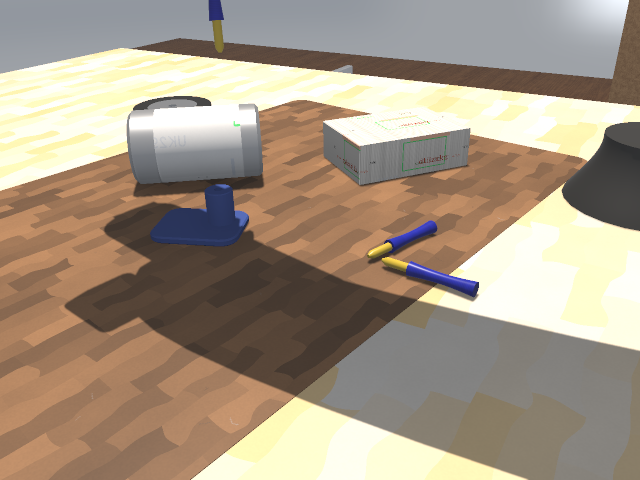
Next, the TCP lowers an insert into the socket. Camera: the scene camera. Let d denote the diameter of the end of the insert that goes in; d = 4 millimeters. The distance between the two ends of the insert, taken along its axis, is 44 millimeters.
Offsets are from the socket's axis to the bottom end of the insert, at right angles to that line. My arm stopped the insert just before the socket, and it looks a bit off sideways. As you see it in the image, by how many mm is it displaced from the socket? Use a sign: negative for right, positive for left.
-7.4 mm

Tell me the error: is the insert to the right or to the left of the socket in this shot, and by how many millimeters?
To the right, 7.4 millimeters

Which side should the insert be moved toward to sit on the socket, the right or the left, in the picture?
left

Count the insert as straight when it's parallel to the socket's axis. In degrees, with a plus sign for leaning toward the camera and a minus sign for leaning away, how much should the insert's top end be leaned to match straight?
+9°

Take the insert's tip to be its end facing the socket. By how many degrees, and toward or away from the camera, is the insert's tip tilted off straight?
9 degrees, toward the camera.
